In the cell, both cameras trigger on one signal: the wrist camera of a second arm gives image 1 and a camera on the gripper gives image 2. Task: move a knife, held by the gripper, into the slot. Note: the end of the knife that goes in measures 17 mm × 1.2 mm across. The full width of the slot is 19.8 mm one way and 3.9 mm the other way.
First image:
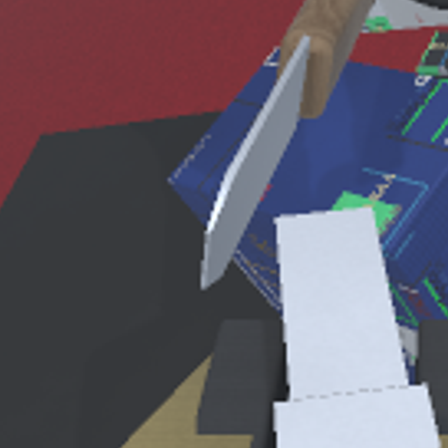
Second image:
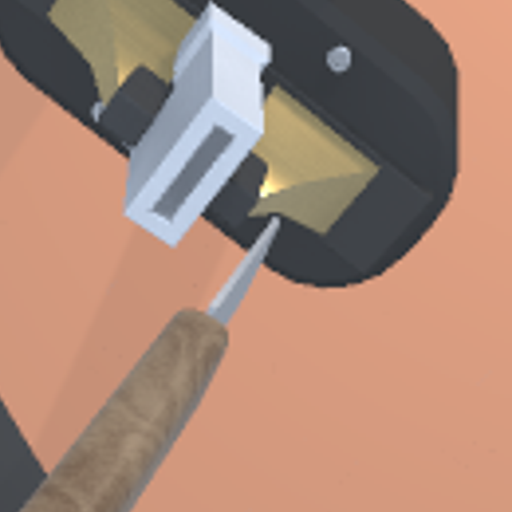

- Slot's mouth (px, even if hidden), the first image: [333, 300]
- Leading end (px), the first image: [205, 261]
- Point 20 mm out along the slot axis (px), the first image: [321, 216]
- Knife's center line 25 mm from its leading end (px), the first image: [255, 166]
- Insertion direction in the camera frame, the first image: [0.16, 0.62, -0.77]
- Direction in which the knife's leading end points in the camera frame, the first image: [-0.13, 0.62, -0.77]
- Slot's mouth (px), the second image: [192, 175]
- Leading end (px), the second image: [266, 248]
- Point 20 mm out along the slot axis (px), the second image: [190, 225]
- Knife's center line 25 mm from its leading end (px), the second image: [234, 293]
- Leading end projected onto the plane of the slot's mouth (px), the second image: [264, 221]
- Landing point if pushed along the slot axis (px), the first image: [205, 311]

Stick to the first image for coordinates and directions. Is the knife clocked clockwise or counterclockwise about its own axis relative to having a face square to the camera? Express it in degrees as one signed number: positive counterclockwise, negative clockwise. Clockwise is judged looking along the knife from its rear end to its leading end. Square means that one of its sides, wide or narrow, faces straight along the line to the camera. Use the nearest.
-16

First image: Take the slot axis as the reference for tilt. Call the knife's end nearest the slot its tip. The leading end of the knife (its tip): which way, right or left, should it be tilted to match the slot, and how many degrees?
Right, 17°

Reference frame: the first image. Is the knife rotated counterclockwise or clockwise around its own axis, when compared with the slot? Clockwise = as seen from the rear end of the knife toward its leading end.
Counterclockwise
